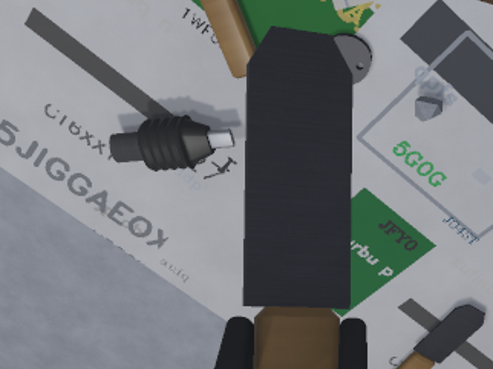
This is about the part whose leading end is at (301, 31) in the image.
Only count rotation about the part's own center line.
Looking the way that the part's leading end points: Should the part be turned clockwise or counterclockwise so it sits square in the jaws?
Counterclockwise
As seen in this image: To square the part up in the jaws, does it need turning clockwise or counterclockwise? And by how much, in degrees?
Counterclockwise, 22°
